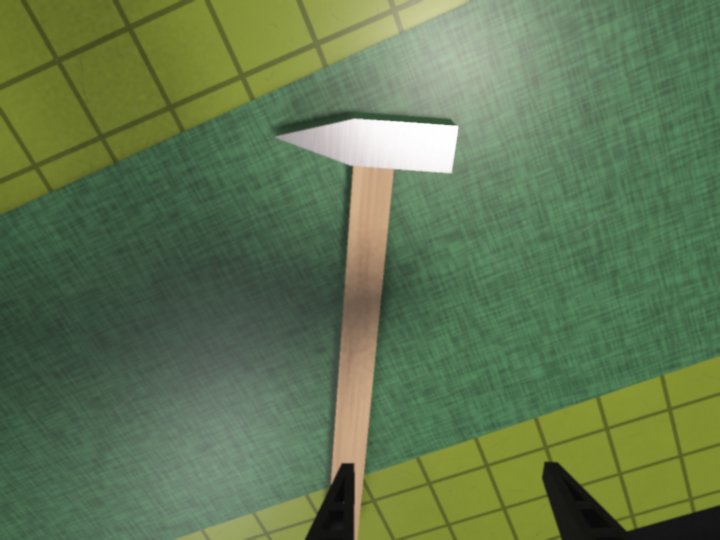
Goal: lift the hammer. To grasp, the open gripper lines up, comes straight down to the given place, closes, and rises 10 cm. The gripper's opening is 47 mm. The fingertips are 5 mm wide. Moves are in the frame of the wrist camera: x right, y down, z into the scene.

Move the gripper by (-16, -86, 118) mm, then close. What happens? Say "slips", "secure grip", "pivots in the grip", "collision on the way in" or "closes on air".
closes on air

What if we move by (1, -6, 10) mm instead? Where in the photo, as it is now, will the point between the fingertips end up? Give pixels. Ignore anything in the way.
(445, 435)

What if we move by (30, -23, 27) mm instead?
(536, 362)
